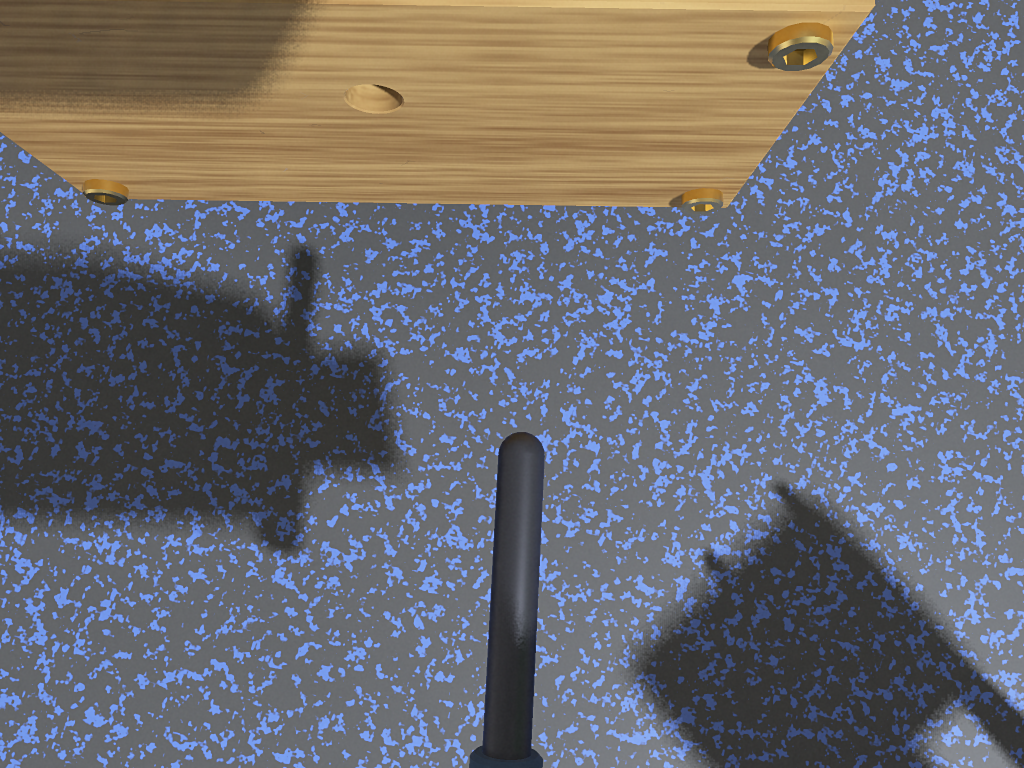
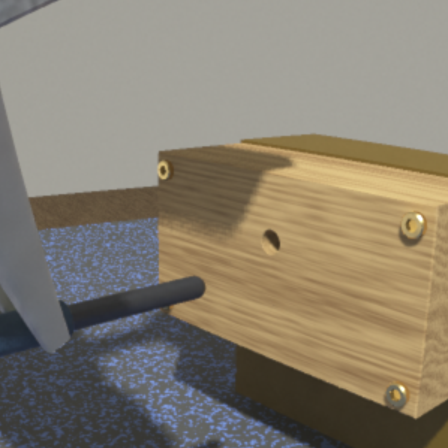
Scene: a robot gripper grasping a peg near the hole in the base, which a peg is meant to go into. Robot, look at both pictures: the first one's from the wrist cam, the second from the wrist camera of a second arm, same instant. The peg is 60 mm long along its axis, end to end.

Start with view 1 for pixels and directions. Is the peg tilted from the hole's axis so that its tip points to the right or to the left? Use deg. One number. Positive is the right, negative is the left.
2.2

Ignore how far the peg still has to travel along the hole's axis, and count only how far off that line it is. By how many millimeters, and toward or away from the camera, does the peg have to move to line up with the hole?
2 mm away from the camera.
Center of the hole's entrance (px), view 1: (373, 99)
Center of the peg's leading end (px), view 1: (522, 432)
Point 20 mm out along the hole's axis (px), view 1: (367, 258)
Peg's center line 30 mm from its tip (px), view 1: (508, 707)
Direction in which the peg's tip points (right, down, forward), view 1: [0.05, -0.99, 0.15]
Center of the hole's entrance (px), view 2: (270, 242)
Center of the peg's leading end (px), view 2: (203, 285)
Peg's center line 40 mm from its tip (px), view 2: (41, 325)
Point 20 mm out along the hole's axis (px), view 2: (216, 254)
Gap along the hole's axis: 40 mm
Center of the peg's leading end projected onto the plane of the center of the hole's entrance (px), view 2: (321, 254)
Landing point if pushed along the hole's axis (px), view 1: (526, 99)
